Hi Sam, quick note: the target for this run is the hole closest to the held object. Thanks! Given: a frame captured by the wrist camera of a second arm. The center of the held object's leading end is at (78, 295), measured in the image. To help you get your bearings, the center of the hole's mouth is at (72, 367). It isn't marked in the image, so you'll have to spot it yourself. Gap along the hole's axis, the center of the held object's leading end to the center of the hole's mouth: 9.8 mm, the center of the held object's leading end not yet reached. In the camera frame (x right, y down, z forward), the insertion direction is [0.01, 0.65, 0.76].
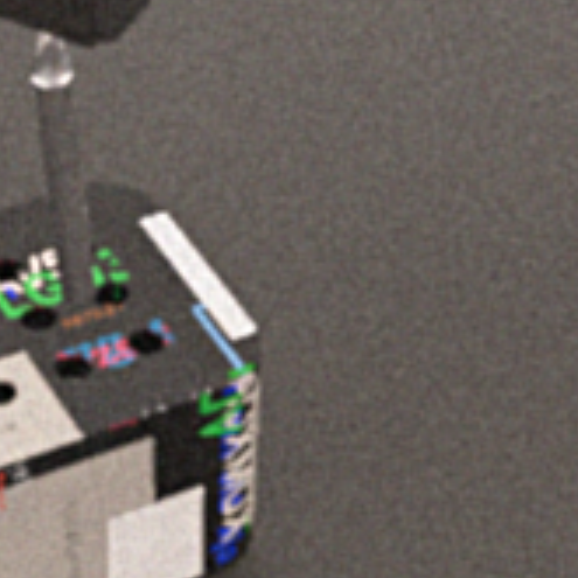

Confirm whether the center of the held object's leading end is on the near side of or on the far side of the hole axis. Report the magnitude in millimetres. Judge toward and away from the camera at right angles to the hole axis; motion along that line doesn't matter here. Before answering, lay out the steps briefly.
Bottom at (78, 295), hole at (72, 367)
Gap along the axis ≈ 9.8 mm
Pushed straight in, it lands at (81, 370)
Its miss has a component of 3.0 px to the near side
Scale that way ≈ 6.92 px/mm
Offset = 3.0 / 6.92 = 0.4 mm
=> near side, 0.4 mm
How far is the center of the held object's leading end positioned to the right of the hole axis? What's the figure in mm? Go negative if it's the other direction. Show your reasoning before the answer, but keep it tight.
Bottom at (78, 295), hole at (72, 367)
Gap along the axis ≈ 9.8 mm
Pushed straight in, it lands at (81, 370)
Its miss has a component of 8.3 px right
Scale that way ≈ 10.08 px/mm
Offset = 8.3 / 10.08 = 0.8 mm
=> 0.8
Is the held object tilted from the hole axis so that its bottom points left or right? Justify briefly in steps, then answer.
Bottom at (78, 295)
20 mm back along its center line: (57, 122)
If it were straight, that would be at (72, 125)
The difference has a component of 15.2 px left
At about 11.19 px/mm, that's 15.2 / 11.19 = 1.4 mm
Its top leans asin(1.4 / 20) = 4° that way, so its bottom points right
=> right
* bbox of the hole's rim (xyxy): [53, 353, 92, 380]
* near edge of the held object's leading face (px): (79, 307)
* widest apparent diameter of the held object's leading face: 36 px
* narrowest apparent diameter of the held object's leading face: 23 px
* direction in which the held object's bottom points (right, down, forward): [0.08, 0.67, 0.74]
